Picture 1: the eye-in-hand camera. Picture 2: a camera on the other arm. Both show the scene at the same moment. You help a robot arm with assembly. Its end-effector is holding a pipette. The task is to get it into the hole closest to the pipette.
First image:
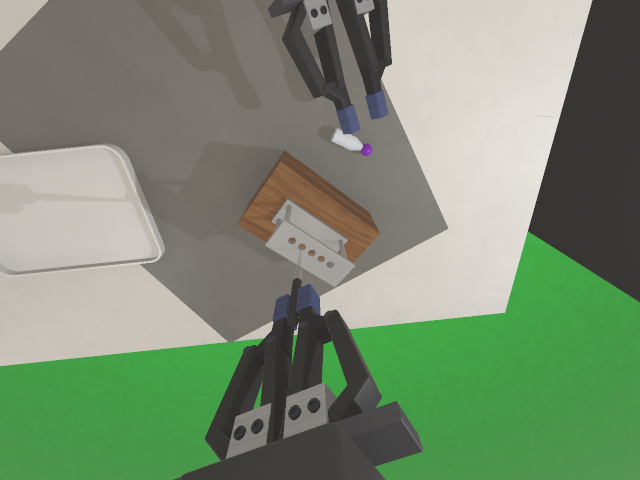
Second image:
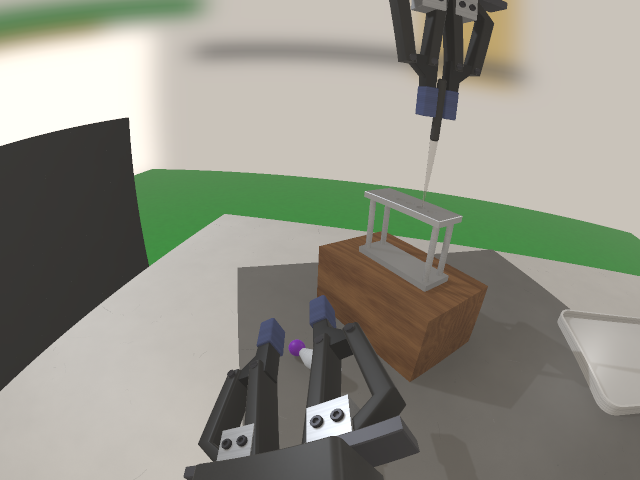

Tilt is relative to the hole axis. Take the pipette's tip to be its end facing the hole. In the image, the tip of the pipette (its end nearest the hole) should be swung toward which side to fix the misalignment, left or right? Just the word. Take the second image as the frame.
right
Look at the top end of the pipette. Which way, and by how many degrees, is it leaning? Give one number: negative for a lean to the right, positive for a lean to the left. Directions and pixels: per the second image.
-2°
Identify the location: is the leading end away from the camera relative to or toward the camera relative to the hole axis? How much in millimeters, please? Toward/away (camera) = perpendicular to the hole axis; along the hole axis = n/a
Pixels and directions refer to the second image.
away, 2.1 mm
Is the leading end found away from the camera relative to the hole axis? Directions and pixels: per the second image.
yes
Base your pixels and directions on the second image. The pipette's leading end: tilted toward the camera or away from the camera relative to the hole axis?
away
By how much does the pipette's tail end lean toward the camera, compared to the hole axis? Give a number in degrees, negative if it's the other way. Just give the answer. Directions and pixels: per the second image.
3
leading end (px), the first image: (301, 249)
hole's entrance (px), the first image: (302, 247)
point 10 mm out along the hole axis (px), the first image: (301, 253)
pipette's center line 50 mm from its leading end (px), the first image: (297, 281)
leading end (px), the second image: (422, 206)
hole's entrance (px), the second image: (420, 207)
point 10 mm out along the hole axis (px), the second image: (422, 194)
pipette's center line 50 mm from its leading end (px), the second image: (434, 139)
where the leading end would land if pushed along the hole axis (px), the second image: (422, 206)
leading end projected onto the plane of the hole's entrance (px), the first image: (301, 249)
